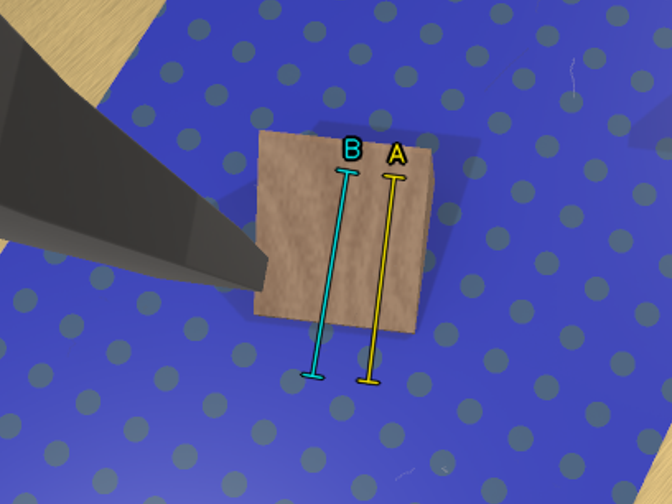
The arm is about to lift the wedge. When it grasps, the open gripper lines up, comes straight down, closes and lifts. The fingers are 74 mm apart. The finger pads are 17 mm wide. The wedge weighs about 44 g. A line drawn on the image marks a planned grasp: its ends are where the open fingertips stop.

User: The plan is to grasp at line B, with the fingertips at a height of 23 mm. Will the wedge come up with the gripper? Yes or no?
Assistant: No
